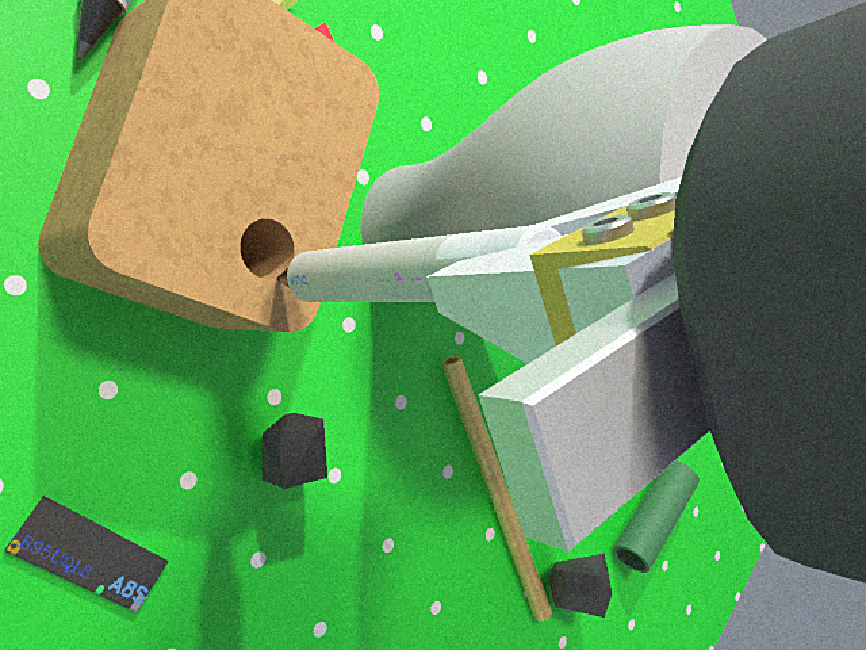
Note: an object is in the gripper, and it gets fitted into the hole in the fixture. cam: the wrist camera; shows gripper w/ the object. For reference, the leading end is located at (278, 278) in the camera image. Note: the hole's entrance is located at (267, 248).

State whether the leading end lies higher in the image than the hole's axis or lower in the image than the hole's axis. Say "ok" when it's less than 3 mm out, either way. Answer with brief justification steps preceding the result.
Leading end at (278, 278), hole at (267, 248)
Gap along the axis ≈ 0.2 mm
Pushed straight in, it lands at (278, 278)
Its miss has a component of 30.4 px toward the bottom of the picture
Scale that way ≈ 3.75 px/mm
Offset = 30.4 / 3.75 = 8.1 mm
Answer: Lower
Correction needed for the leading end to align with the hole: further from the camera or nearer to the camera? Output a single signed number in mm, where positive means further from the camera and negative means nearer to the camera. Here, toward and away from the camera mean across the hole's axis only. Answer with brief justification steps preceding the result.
Leading end at (278, 278), hole at (267, 248)
Gap along the axis ≈ 0.2 mm
Pushed straight in, it lands at (278, 278)
Its miss has a component of 7.7 px further from the camera
Scale that way ≈ 3.35 px/mm
Offset = 7.7 / 3.35 = 2.3 mm
Answer: -2.3
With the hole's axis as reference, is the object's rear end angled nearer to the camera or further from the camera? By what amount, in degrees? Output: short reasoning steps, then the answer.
If it were straight, the object would be seen about 29° from end-on
It's seen about 25° from end-on
Its rear end leans 29 - 25 = 4° nearer to the camera, so its leading end points further from the camera
Answer: Nearer, 4°
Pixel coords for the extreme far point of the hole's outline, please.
(294, 247)
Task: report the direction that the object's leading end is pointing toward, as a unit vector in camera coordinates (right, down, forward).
[-0.60, -0.02, 0.80]
